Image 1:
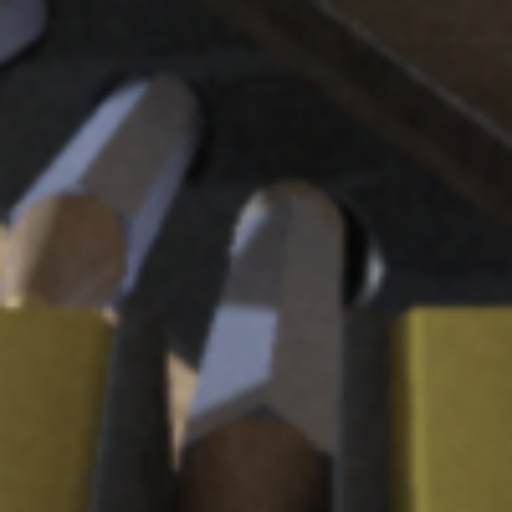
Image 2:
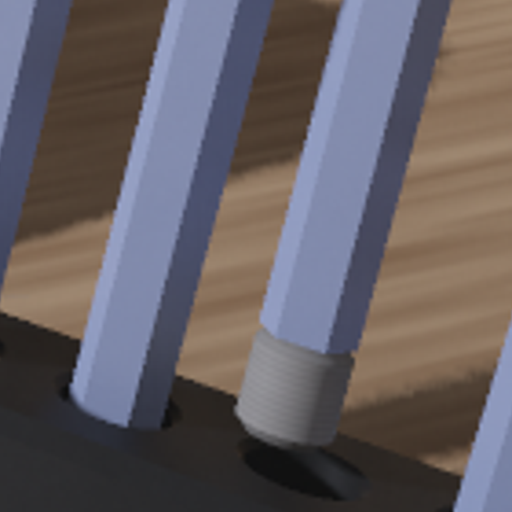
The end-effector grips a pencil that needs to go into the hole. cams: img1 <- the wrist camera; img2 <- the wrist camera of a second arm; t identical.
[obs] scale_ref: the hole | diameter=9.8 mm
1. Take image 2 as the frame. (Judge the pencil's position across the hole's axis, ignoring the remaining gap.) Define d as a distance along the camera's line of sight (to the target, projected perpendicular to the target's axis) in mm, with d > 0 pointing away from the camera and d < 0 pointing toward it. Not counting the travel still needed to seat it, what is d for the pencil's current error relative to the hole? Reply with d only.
1.1
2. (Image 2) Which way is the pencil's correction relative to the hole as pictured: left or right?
Right
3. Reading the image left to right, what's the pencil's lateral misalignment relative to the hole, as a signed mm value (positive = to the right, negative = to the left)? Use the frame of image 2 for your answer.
-2.3 mm
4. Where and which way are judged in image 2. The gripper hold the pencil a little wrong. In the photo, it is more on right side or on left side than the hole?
Left side
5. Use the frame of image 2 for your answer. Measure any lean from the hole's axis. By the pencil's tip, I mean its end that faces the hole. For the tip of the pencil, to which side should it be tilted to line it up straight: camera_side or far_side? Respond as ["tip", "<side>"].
["tip", "far_side"]
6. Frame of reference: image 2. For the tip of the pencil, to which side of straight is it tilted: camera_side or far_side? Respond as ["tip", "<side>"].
["tip", "camera_side"]
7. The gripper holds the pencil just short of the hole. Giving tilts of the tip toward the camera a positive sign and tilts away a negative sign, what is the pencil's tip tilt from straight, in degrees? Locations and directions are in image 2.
+3°
